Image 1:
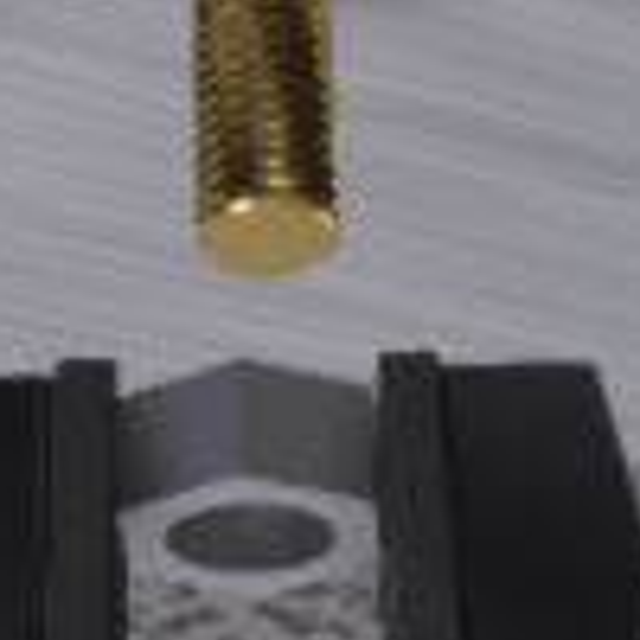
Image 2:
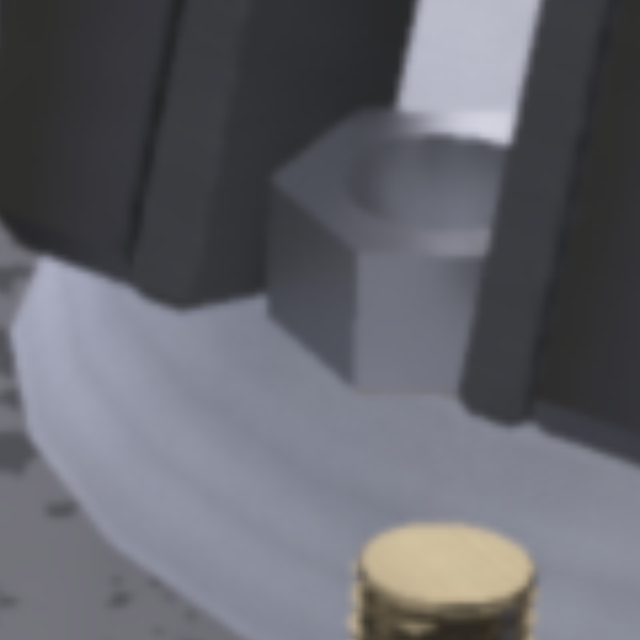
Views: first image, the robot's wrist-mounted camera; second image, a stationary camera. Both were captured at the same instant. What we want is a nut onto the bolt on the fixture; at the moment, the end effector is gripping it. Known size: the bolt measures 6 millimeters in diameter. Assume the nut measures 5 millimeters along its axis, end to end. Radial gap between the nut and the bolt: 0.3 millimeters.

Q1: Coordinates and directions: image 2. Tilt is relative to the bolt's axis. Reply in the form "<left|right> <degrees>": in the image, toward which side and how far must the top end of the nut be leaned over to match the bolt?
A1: right 2.1
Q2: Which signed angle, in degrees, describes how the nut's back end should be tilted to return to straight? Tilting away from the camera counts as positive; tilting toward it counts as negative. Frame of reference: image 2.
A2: +2.0°
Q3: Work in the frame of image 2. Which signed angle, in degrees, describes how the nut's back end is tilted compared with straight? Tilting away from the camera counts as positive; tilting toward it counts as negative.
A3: -2.0°
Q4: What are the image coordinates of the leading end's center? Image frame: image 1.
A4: [249, 417]
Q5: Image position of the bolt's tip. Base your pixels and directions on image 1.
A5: [268, 242]
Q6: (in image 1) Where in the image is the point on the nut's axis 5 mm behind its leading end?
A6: [250, 536]
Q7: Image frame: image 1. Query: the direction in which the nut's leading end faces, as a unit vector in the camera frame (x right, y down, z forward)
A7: [-0.02, -0.86, 0.52]
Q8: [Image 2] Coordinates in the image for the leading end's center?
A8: [441, 327]
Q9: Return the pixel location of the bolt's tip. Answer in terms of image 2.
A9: [447, 563]
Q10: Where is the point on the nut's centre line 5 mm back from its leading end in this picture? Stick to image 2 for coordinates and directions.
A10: [446, 185]
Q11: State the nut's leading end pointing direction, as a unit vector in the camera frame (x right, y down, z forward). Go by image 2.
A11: [-0.02, 0.82, 0.57]
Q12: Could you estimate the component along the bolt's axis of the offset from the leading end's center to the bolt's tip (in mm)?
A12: 8.0 mm
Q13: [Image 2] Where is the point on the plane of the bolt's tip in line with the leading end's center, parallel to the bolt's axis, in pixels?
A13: [424, 553]
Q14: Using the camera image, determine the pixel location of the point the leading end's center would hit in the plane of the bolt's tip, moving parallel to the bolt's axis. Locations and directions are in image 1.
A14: [245, 241]
